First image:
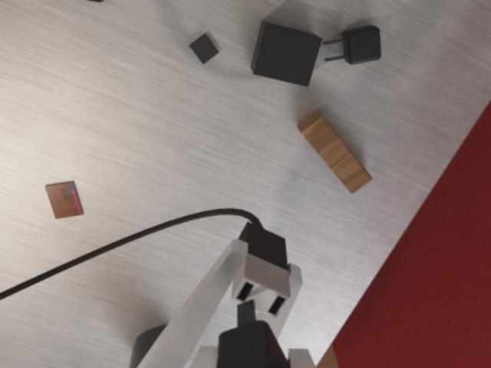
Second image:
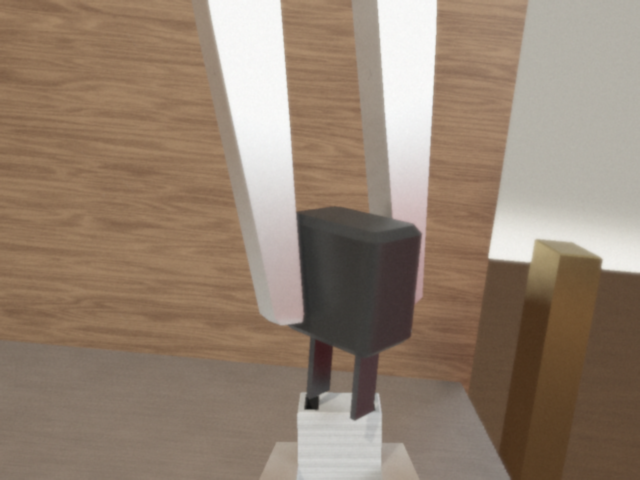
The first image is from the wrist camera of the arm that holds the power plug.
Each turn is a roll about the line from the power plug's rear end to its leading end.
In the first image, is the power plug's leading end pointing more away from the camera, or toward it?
away

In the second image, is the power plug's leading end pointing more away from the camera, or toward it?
away

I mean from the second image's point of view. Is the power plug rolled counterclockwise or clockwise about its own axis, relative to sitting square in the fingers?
counterclockwise
